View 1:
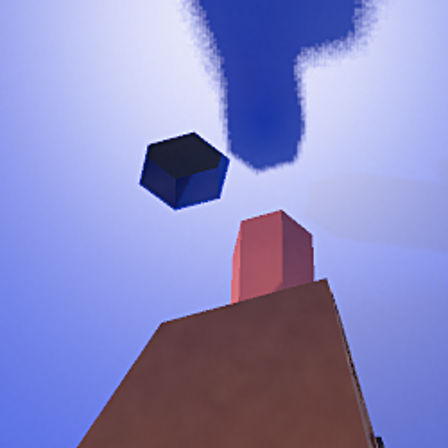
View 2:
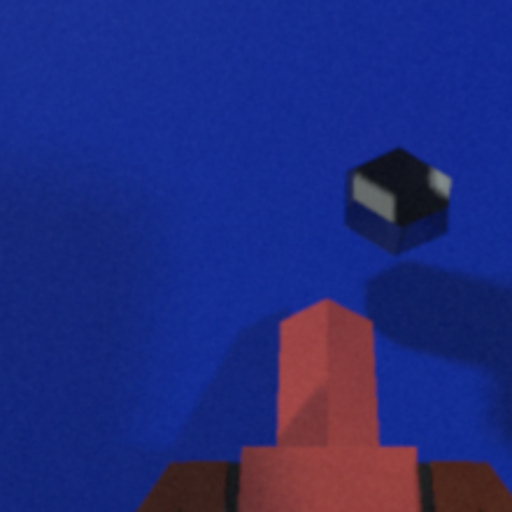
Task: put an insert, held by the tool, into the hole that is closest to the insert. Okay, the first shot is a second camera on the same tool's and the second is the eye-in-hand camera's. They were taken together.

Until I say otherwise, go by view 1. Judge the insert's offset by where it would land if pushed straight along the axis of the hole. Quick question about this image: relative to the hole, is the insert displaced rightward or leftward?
It's displaced rightward.

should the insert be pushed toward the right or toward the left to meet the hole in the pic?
toward the left

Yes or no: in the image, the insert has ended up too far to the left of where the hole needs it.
No

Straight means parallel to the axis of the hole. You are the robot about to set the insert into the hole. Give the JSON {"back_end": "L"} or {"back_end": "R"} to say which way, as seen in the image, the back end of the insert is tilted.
{"back_end": "L"}

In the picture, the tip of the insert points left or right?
right

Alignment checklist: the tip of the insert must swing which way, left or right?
left

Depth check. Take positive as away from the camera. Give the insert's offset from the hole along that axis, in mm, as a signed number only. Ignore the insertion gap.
+1.9

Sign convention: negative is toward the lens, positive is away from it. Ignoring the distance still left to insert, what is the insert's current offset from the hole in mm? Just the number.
1.9

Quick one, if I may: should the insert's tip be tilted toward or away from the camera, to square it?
Toward

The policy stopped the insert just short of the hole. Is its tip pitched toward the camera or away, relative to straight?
Its tip is pitched away from the camera.
